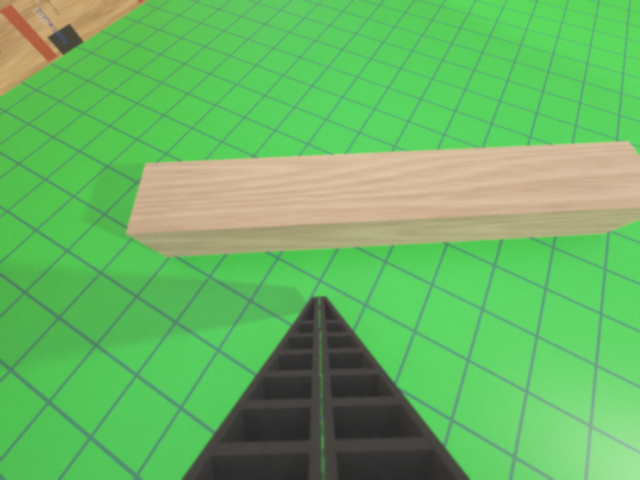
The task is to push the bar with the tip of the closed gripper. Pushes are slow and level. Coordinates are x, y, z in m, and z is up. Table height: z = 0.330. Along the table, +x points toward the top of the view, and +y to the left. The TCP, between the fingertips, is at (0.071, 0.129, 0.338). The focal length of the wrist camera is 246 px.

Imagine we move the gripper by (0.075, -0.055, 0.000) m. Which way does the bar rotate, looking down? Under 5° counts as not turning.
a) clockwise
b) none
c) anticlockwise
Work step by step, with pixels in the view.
The push goes from (319, 306) to (411, 178).
In the view, it goes mostly up.
The center of mass is at (390, 200). Projected to the push's height, it's at (387, 208).
The push's line passes through the center of mass.
Pushing up, through the center of mass, slides it with almost no turn.
Answer: b

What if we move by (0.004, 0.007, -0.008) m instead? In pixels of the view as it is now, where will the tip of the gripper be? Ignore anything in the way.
(305, 299)

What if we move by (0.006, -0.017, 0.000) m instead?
(354, 293)
